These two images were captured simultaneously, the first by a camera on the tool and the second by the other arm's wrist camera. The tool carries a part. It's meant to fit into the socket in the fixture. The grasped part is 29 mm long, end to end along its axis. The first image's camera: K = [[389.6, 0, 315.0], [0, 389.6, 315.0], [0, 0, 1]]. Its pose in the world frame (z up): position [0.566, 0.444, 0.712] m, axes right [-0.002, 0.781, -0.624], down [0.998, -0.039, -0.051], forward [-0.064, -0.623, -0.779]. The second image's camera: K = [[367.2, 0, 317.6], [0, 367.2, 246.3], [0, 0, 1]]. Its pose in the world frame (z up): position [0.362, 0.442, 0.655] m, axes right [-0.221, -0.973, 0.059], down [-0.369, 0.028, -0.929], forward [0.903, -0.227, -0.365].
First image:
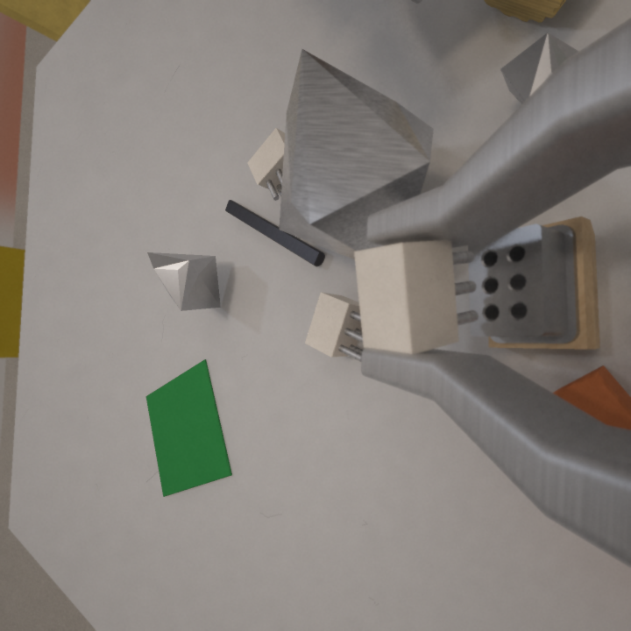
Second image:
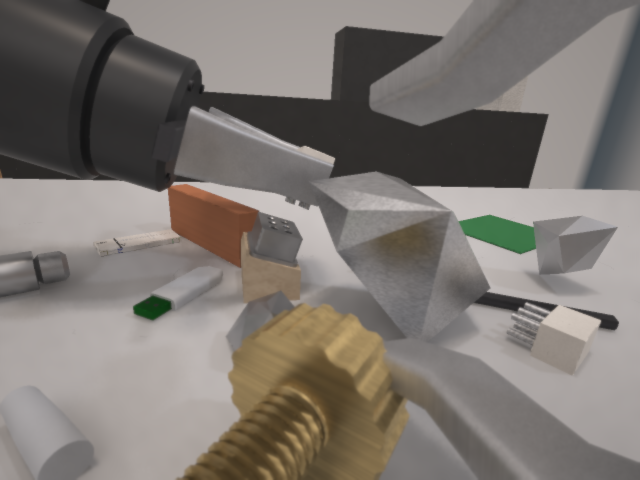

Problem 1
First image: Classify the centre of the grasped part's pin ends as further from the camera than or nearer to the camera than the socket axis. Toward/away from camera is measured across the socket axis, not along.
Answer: further
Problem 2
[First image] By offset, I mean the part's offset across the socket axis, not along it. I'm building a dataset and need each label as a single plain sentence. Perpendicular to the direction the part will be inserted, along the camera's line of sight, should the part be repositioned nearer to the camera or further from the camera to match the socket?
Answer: It should be repositioned nearer to the camera.
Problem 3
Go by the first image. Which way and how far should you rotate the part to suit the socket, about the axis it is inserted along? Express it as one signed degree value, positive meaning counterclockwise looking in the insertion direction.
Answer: +4°
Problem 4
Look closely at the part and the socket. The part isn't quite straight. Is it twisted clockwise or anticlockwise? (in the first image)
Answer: clockwise
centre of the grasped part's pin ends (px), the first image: [458, 287]
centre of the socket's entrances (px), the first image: [502, 283]
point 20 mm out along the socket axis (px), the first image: [459, 277]
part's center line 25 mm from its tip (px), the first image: [392, 298]
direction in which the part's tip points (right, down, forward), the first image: [0.84, -0.14, 0.53]
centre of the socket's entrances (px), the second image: [279, 224]
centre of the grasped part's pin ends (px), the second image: [296, 205]
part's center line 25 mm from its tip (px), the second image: [312, 160]
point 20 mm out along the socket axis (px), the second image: [291, 190]
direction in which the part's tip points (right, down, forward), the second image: [-0.34, 0.94, 0.10]
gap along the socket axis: 12.7 mm
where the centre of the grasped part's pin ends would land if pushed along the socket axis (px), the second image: [288, 226]
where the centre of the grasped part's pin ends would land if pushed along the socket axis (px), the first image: [485, 290]
